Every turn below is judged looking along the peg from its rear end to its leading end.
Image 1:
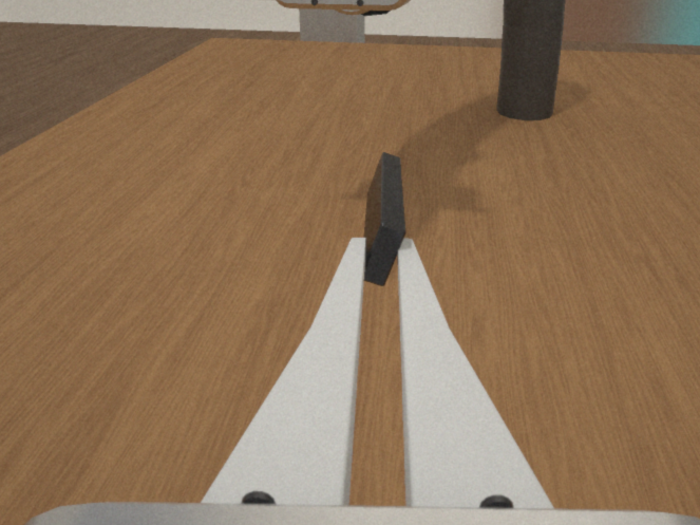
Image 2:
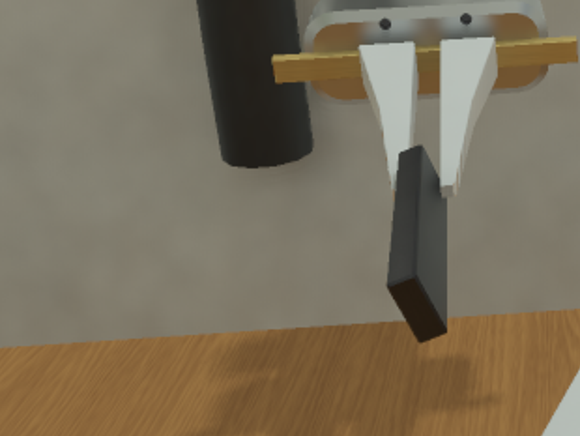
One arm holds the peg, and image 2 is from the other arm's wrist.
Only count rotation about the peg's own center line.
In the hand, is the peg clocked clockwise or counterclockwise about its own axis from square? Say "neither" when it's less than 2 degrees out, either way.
clockwise
